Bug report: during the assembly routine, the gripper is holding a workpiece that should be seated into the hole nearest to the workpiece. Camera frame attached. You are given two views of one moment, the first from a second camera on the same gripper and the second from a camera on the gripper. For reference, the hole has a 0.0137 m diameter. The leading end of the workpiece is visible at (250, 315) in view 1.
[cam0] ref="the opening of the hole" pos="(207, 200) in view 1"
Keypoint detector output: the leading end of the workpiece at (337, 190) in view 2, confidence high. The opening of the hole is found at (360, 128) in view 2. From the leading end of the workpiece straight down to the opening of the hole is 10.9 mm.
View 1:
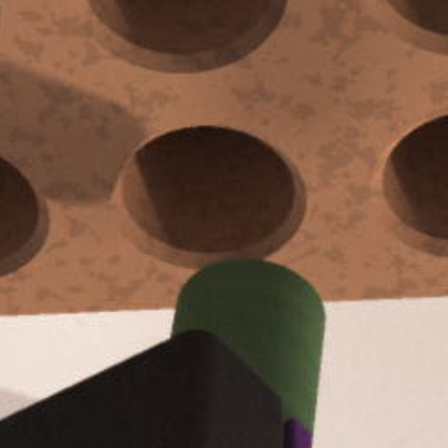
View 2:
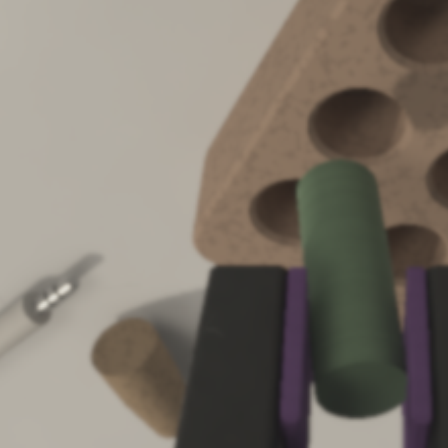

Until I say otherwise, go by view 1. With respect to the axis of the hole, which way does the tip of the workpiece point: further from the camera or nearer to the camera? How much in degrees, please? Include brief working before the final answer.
Tip at (250, 315)
10 mm back along its center line: (236, 410)
If it were straight, that would be at (247, 417)
The difference has a component of 5.6 px nearer to the camera
At about 8.8 px/mm, that's 5.6 / 8.8 = 0.6 mm
Its tail end leans asin(0.6 / 10) = 3° that way, so its tip points further from the camera
Answer: 3 degrees further

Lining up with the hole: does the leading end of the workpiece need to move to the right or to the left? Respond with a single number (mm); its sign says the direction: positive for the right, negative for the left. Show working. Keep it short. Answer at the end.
Tip at (250, 315), hole at (207, 200)
Gap along the axis ≈ 10.9 mm
Pushed straight in, it lands at (254, 213)
Its miss has a component of 47.1 px to the right
Scale that way ≈ 12.66 px/mm
Offset = 47.1 / 12.66 = 3.7 mm
Answer: -3.7

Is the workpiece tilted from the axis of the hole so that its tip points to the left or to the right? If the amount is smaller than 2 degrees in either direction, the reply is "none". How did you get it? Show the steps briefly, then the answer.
Tip at (250, 315)
10 mm back along its center line: (236, 410)
If it were straight, that would be at (247, 417)
The difference has a component of 10.9 px to the left
At about 13.78 px/mm, that's 10.9 / 13.78 = 0.8 mm
Its tail end leans asin(0.8 / 10) = 5° that way, so its tip points to the right
Answer: right

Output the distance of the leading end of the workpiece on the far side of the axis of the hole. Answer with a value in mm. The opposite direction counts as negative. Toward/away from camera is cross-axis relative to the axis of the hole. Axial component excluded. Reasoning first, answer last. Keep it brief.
View 1: tip at (250, 315), hole at (207, 200)
View 2: tip at (337, 190), hole at (360, 128)
Let g be the gap along the axis, d the offset away from view 1's camera, and s the offset to the right in view 1
s ≈ 3.7 mm
In view 1 it looks 8.4 mm out along the axis: 0.69 g + 0.72 d - 0.01 s = 8.4
In view 2 it looks 8.8 mm out along the axis: 0.64 g - 0.46 d + 0.61 s = 8.8
Solving: g = 11.0 mm, d = 1.1 mm
Answer: 1.1
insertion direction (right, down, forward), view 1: [0.05, -0.81, 0.58]
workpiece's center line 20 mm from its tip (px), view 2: (350, 295)
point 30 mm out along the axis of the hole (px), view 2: (360, 281)
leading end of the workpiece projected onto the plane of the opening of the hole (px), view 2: (338, 139)

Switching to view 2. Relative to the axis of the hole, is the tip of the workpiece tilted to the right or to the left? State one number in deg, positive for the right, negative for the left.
-6

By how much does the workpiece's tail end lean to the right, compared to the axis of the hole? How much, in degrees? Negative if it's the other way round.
6

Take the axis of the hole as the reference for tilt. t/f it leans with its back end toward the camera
true
